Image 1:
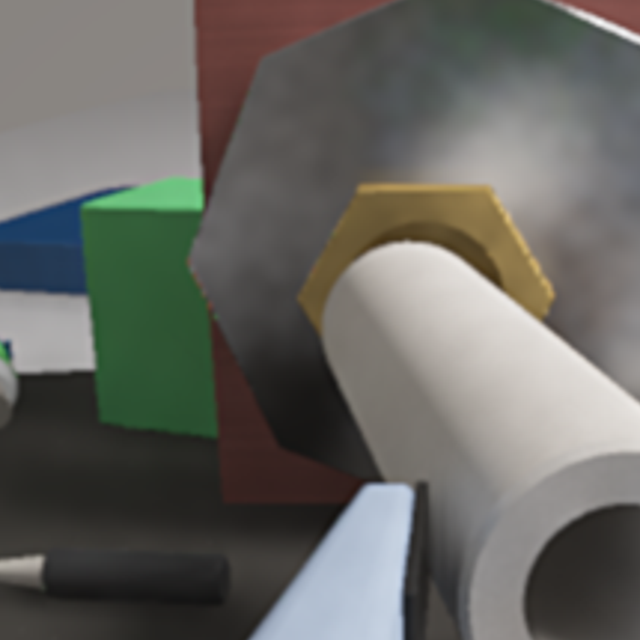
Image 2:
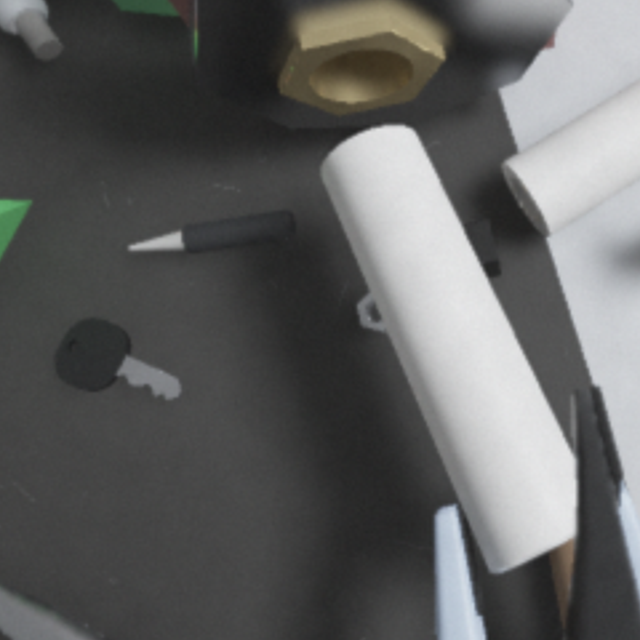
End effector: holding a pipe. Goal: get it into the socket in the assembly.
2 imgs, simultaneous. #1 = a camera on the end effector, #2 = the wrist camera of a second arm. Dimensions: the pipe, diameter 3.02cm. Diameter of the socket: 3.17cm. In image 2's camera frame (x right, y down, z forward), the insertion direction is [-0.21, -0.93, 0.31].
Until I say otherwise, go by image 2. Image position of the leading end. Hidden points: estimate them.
(370, 157)
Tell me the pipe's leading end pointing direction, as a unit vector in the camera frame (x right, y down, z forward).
[-0.43, -0.84, 0.34]
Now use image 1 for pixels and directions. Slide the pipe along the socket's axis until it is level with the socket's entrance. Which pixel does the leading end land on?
(415, 289)
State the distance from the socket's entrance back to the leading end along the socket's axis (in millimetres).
28
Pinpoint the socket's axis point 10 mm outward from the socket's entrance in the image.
(422, 312)
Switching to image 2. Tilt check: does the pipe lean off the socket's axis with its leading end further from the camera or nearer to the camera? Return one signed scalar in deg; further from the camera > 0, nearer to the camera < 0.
+4
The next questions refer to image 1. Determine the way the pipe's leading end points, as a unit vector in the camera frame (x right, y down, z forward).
[-0.23, -0.38, 0.90]
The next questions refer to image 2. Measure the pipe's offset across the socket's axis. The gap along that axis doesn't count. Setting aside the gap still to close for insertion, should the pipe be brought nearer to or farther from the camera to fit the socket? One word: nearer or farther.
farther
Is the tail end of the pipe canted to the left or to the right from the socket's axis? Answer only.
Right
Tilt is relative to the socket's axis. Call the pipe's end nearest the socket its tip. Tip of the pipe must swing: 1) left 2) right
2
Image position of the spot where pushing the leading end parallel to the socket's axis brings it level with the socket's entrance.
(355, 75)
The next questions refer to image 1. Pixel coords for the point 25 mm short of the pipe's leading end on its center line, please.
(433, 360)
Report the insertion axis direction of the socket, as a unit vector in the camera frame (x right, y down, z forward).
[0.01, -0.44, 0.90]
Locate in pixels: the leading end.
(406, 326)
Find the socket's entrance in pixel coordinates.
(424, 299)
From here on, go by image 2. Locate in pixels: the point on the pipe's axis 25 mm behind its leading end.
(402, 229)
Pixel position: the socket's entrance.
(362, 77)
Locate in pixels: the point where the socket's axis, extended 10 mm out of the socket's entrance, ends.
(368, 105)
